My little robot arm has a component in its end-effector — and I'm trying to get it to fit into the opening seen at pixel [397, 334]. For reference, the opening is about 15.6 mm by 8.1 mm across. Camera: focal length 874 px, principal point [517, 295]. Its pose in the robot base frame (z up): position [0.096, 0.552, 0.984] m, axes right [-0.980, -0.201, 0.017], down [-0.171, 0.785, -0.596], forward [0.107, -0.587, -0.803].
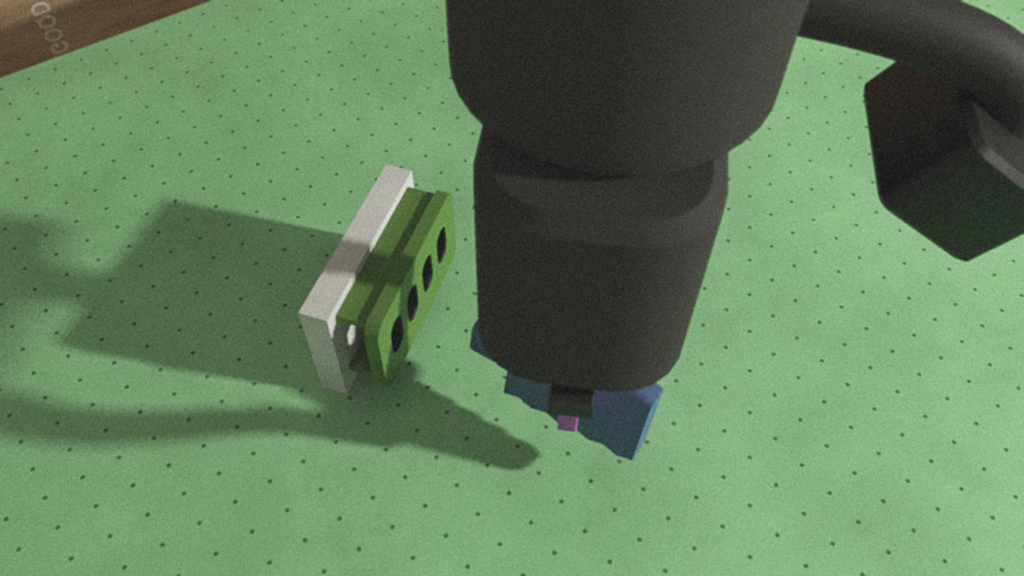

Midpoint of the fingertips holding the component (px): [571, 387]
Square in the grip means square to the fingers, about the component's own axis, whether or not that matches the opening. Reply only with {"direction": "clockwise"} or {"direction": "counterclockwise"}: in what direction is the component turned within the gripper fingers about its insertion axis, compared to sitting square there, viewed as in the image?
{"direction": "clockwise"}
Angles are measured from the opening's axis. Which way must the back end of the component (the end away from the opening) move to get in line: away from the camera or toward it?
Away from the camera
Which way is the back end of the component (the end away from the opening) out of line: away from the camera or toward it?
Toward it
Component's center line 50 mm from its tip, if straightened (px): [617, 373]
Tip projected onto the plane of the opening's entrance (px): [402, 312]
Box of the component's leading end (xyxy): [469, 317, 481, 348]
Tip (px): [475, 333]
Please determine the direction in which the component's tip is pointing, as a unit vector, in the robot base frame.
[0.94, -0.35, 0.00]
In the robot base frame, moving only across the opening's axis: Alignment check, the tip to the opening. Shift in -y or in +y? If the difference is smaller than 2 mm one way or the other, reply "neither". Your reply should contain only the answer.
+y
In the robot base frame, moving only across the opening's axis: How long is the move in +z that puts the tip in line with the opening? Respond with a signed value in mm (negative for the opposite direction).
-5.6
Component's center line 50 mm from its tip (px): [603, 402]
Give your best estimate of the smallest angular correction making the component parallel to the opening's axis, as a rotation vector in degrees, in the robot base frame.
[0, 0, 14]
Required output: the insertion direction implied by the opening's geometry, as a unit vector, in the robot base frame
[0.99, -0.12, 0.00]
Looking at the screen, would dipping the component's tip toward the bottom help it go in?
Yes
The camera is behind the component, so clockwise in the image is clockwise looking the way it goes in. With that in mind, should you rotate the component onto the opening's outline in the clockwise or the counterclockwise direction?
Rotate it in the counterclockwise direction.
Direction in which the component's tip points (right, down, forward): [-0.85, -0.43, 0.30]
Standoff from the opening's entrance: 27.1 mm
